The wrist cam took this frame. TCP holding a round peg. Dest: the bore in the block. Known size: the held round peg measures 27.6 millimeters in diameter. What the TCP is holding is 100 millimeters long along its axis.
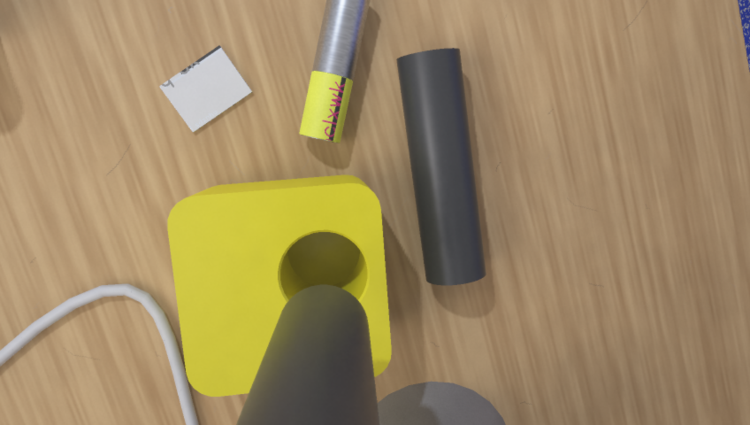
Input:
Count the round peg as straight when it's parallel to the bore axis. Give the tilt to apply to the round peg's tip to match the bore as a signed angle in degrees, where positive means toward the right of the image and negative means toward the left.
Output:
-3°

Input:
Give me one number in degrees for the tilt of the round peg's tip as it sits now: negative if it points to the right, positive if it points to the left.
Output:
-3°

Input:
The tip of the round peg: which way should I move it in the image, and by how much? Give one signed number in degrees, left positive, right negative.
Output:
3°

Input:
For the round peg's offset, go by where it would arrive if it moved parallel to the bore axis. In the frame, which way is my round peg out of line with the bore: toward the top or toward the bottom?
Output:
bottom
